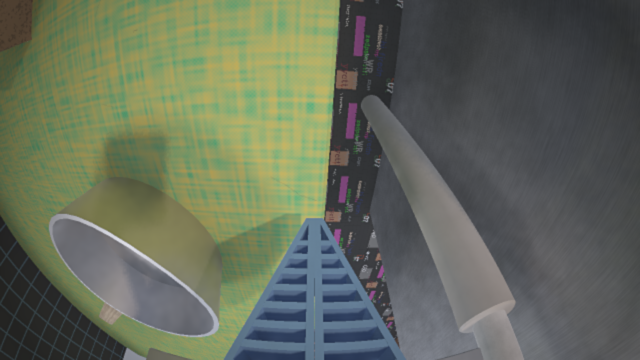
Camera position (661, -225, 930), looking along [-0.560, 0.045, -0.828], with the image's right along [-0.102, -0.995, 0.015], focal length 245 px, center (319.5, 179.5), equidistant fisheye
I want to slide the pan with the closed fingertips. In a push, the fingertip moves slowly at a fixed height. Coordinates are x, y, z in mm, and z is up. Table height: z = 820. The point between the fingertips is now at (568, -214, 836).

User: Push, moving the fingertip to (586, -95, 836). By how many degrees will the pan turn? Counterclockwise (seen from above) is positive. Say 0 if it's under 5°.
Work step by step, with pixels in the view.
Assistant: The push goes from (314, 226) to (129, 212).
In the view, it goes mostly left.
The center of mass is at (139, 262).
The push's line passes above the center of mass.
Pushing left, above the center of mass, turns it counterclockwise.
Answer: 27
